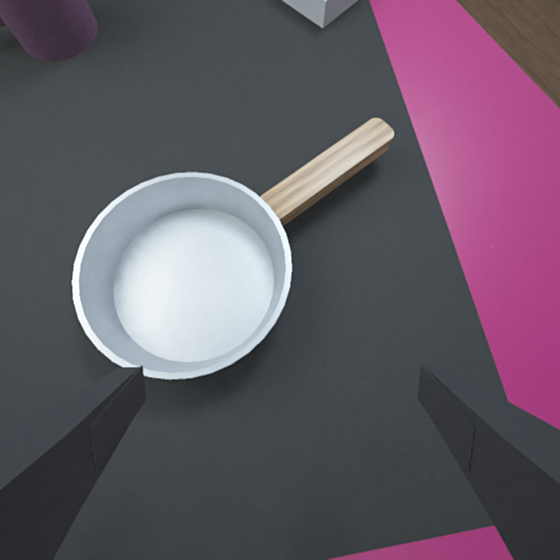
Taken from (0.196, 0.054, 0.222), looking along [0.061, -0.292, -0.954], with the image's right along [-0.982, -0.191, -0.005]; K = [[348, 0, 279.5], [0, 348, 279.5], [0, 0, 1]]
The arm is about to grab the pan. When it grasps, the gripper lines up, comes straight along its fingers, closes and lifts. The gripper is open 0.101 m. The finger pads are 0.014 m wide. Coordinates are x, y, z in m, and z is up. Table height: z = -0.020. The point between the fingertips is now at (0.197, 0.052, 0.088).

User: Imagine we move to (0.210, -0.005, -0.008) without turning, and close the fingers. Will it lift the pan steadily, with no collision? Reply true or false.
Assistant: false

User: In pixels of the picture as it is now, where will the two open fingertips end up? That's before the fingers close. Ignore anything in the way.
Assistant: (204, 296) and (352, 295)

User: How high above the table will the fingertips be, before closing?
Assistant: 0.012 m

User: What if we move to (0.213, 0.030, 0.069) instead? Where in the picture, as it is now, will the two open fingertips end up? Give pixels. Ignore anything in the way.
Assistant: (139, 325) and (368, 325)

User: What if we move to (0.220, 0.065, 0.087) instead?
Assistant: (74, 409) and (351, 408)
